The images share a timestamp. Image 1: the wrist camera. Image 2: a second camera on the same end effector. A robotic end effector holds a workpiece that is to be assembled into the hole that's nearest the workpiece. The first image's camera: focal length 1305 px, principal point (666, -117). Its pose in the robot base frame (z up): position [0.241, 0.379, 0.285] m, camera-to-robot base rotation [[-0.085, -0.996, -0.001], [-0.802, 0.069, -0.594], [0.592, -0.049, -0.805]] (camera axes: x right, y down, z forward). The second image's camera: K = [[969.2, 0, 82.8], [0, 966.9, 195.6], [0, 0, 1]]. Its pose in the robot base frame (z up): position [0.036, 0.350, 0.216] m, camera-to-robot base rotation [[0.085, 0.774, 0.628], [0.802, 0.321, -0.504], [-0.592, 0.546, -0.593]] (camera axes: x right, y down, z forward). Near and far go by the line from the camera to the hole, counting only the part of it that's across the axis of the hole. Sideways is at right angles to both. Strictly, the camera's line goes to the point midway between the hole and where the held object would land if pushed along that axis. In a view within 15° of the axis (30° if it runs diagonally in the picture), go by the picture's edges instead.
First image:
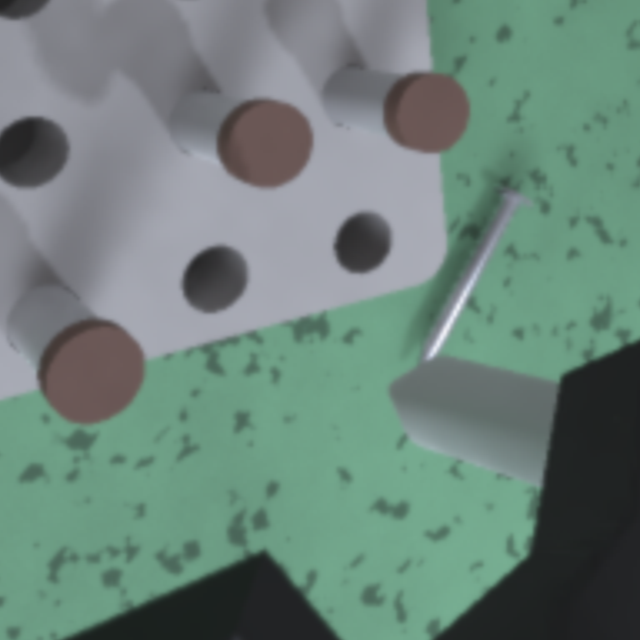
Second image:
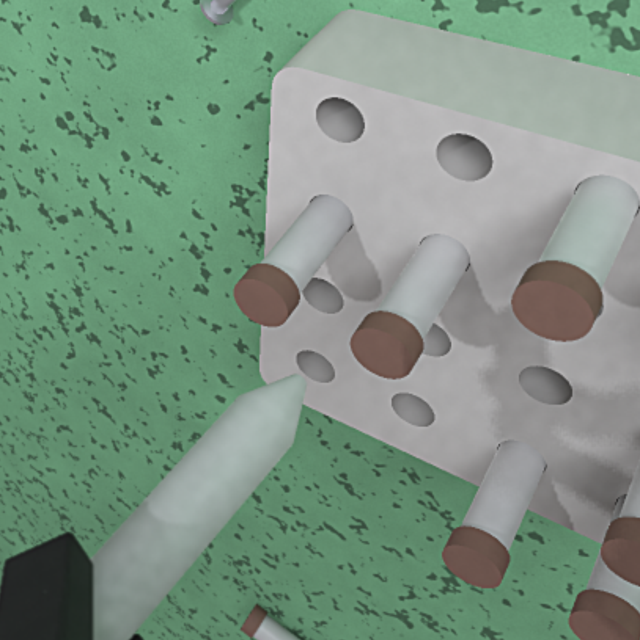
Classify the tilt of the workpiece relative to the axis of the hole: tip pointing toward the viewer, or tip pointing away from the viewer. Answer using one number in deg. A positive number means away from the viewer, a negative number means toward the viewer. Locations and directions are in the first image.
-2.1
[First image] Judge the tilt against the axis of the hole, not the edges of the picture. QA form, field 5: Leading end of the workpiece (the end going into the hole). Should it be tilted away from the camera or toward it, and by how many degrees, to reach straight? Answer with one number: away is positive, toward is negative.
2.1°
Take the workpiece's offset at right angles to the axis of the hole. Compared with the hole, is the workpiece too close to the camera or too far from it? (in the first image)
Too far
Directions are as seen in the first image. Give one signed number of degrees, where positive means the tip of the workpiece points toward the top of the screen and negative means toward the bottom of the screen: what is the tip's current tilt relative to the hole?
-7.8
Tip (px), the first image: (397, 389)
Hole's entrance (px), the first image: (215, 279)
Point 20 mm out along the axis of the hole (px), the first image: (251, 301)
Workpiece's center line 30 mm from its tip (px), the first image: (522, 425)
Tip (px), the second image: (299, 380)
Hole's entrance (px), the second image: (463, 157)
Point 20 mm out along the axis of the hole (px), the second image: (430, 206)
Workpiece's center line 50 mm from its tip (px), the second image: (113, 594)
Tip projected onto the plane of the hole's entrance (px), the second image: (458, 152)
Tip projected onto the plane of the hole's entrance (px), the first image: (222, 282)
